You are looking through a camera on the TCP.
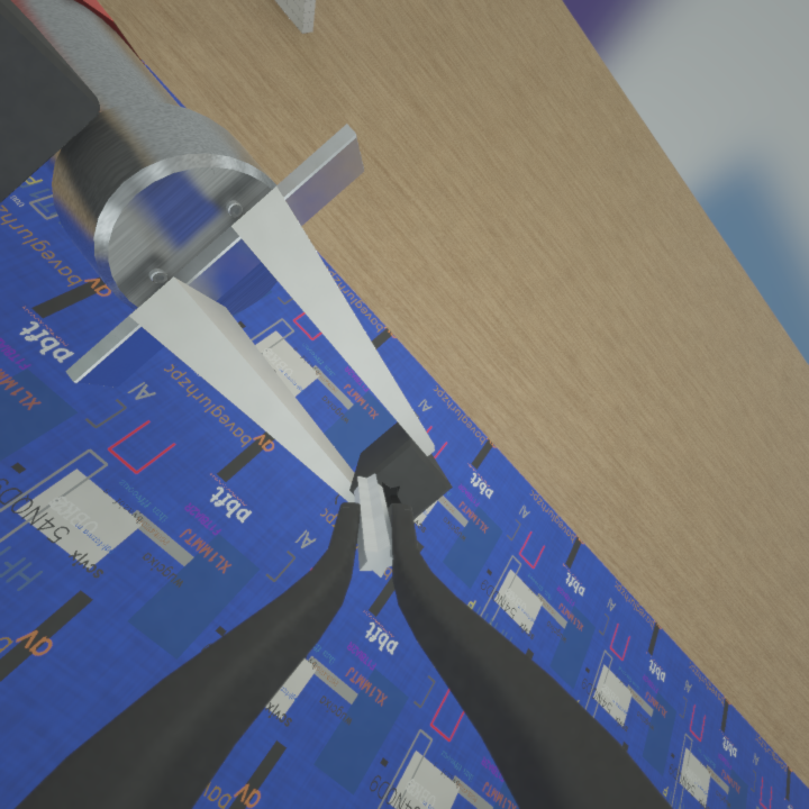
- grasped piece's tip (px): (367, 485)
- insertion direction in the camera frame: [-0.07, -0.11, 0.99]
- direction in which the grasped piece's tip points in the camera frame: [-0.20, -0.31, 0.93]
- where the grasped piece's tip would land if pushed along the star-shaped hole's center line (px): (368, 477)
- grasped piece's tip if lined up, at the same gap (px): (388, 505)
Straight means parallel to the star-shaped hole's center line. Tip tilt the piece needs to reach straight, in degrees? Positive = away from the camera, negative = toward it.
+11°
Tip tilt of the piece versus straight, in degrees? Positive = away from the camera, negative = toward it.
-11°
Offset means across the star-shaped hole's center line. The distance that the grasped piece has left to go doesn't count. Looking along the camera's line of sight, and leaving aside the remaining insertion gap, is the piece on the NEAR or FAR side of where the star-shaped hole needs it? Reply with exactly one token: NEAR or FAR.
NEAR
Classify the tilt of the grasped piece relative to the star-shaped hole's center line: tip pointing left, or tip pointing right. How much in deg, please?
left, 8 degrees
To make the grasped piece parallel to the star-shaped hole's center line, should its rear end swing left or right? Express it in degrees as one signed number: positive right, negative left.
-8
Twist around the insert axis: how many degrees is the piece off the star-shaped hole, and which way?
19°, counterclockwise
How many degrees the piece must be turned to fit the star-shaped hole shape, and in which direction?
19° clockwise
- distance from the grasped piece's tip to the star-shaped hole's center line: 8.6 mm
